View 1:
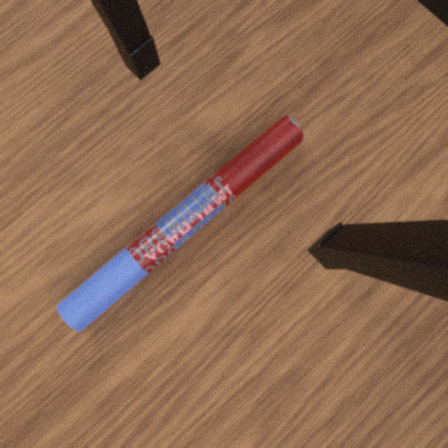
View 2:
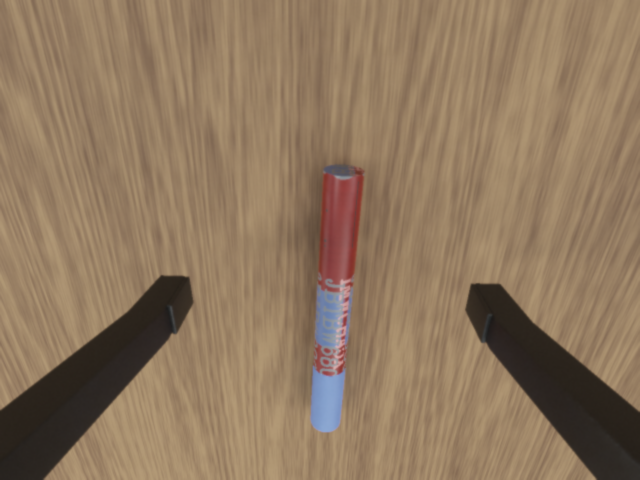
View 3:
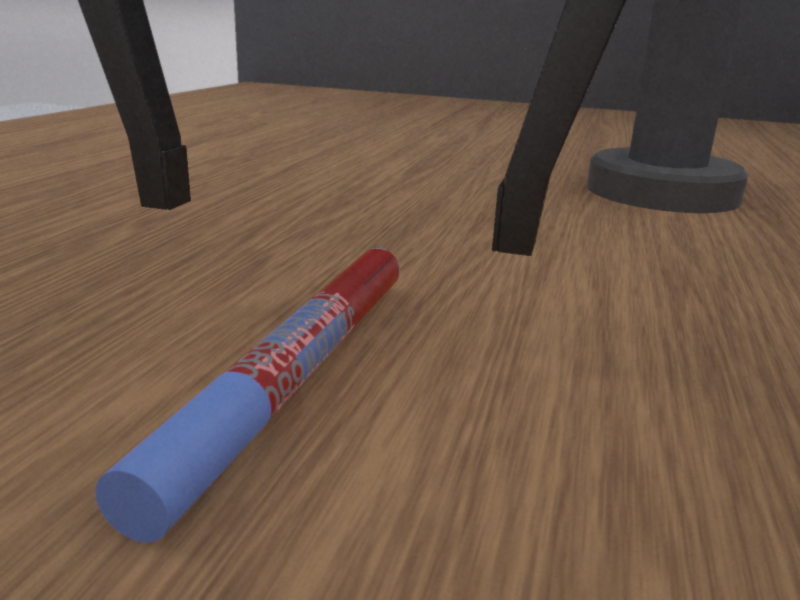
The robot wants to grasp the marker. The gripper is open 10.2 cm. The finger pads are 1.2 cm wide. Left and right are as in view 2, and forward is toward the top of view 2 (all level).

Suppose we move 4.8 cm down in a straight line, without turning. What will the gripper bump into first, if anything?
The table
